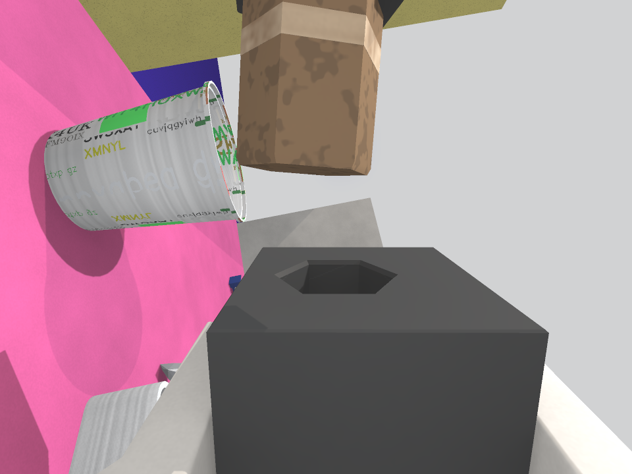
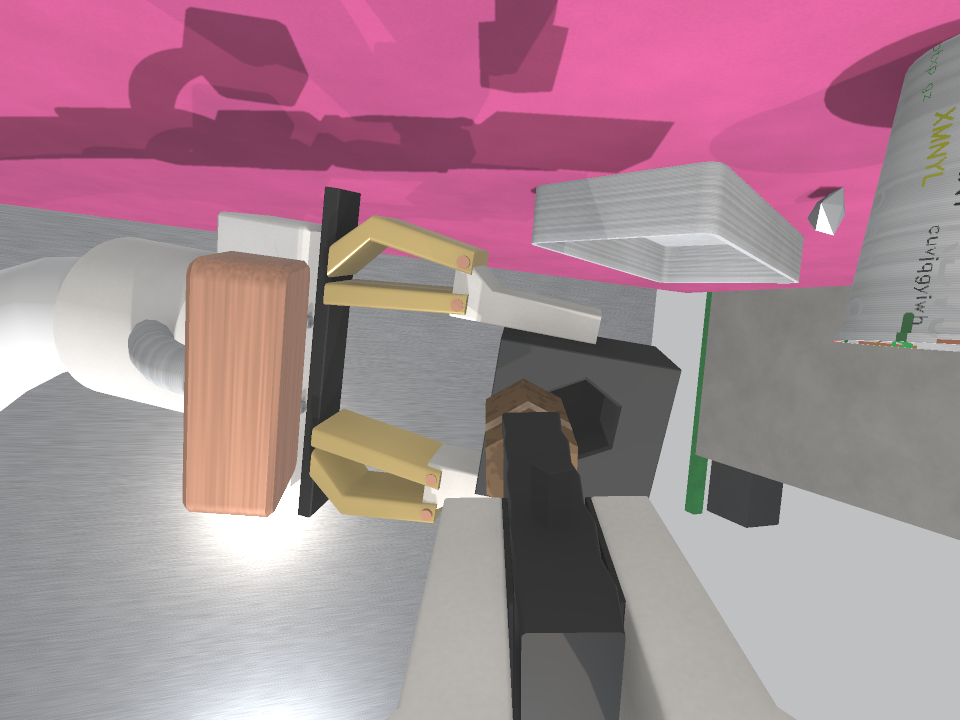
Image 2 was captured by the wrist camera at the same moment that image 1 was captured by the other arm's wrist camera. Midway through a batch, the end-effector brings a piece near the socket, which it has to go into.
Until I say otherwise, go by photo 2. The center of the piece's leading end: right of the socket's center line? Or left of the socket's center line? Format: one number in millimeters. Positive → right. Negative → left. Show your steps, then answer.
Tip at (522, 416), socket at (577, 420)
Gap along the axis ≈ 25.2 mm
Pushed straight in, it lands at (524, 391)
Its miss has a component of 49.8 px left
Scale that way ≈ 3.08 px/mm
Offset = 49.8 / 3.08 = 16.2 mm
Answer: -16.2

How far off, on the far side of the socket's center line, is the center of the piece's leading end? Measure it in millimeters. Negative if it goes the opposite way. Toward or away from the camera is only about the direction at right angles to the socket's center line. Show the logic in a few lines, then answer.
Photo 2: tip at (522, 416), socket at (577, 420)
Photo 1: tip at (305, 170), socket at (336, 274)
Let g be the gap along the axis, d the offset away from photo 2's camera, and s the offset to the right in photo 2
s ≈ -16.2 mm
In photo 2 it looks -4.3 mm out along the axis: 0.34 g + 0.93 d + 0.12 s = -4.3
In photo 1 it looks 18.1 mm out along the axis: 0.95 g + 0.1 d + 0.29 s = 18.1
Solving: g = 25.2 mm, d = -11.8 mm
Answer: -11.8

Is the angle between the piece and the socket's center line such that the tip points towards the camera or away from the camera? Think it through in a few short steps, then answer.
If it were straight, the piece would be seen about 19° from end-on
It's seen about 24° from end-on
Its back end leans 24 - 19 = 5° away from the camera, so its tip points towards the camera
Answer: Towards

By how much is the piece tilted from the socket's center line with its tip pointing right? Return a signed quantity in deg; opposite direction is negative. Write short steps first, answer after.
Tip at (522, 416)
50 mm back along its center line: (539, 522)
If it were straight, that would be at (518, 502)
The difference has a component of 18.8 px right
At about 5.24 px/mm, that's 18.8 / 5.24 = 3.6 mm
Its back end leans asin(3.6 / 50) = 4° that way, so its tip points left
Answer: -4

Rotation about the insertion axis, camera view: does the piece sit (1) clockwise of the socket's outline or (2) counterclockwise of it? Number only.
2

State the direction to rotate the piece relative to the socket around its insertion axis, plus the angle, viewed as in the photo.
clockwise, 10°
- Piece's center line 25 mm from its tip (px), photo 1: (314, 19)
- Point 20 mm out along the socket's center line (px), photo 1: (336, 191)
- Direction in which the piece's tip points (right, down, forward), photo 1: [-0.07, 0.99, 0.11]
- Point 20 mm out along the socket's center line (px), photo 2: (583, 443)
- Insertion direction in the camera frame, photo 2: [0.09, -0.22, 0.97]
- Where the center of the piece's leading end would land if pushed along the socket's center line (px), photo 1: (306, 305)

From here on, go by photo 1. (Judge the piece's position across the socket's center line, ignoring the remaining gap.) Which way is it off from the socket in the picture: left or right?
Left

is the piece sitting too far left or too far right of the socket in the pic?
too far left
